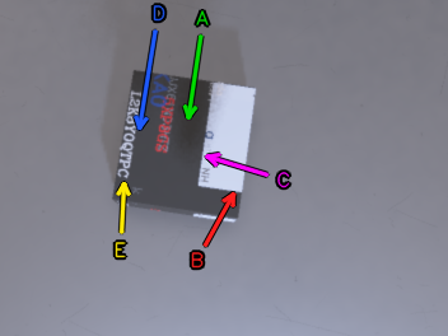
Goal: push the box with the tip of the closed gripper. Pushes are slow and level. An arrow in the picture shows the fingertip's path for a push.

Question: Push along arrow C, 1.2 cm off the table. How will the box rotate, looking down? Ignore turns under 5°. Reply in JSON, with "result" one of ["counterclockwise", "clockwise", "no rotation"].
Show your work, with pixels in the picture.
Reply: The push goes from (266, 174) to (207, 156).
In the picture, it goes mostly left.
The center of mass is at (184, 148).
The push's line passes through the center of mass.
Pushing left, through the center of mass, slides it with almost no turn.
Answer: {"result": "no rotation"}
